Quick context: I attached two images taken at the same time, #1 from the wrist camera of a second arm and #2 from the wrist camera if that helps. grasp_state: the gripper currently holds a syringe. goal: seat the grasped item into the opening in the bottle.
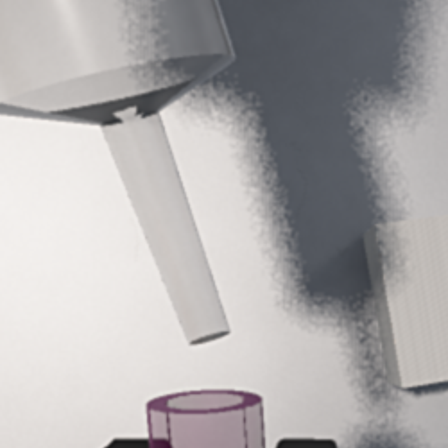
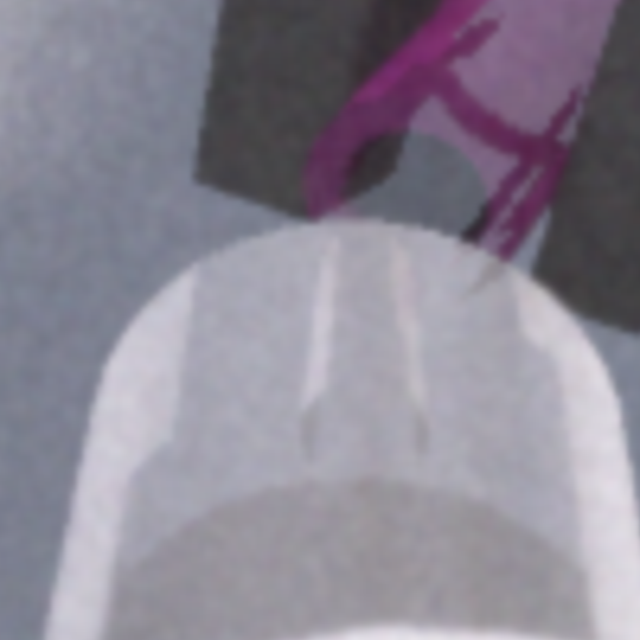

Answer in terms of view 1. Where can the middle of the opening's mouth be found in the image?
(205, 401)

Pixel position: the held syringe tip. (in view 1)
(209, 338)

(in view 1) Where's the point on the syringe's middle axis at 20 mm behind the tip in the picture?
(137, 139)

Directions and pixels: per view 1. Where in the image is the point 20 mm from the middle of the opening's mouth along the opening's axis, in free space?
(189, 200)

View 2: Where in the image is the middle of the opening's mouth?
(415, 200)

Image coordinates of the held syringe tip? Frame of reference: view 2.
(366, 270)

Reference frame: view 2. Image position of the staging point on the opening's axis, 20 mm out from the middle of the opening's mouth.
(301, 338)

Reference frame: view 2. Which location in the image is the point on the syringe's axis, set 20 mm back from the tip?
(364, 420)

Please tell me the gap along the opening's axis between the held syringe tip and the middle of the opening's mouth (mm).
6.3

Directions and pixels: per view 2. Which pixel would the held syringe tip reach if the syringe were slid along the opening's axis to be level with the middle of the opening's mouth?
(399, 230)

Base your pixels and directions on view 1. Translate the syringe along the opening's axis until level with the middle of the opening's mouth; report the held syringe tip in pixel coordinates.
(214, 397)

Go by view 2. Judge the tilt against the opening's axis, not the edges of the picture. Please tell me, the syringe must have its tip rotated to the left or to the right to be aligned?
To the right.

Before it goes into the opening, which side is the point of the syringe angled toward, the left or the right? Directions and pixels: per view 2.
It's angled toward the left.

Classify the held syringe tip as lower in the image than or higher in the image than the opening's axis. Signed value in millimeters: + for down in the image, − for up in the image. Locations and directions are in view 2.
1.6

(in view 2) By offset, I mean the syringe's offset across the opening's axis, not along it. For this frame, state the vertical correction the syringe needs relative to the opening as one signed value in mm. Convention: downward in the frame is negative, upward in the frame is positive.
+1.6 mm
